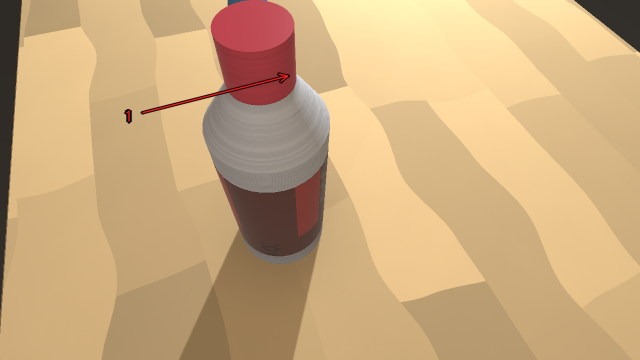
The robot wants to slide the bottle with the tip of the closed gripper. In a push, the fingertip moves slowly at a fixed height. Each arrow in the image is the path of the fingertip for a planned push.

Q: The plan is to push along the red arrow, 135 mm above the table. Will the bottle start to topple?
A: Yes
